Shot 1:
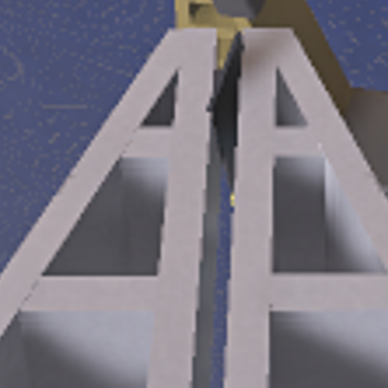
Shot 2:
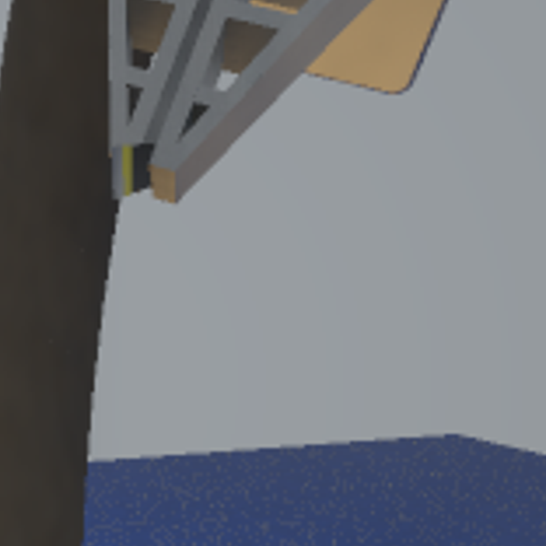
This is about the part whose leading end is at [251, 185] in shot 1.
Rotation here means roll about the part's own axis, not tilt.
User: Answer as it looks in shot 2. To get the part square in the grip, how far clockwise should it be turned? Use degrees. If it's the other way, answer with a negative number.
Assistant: 20
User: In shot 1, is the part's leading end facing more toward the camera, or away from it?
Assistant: away
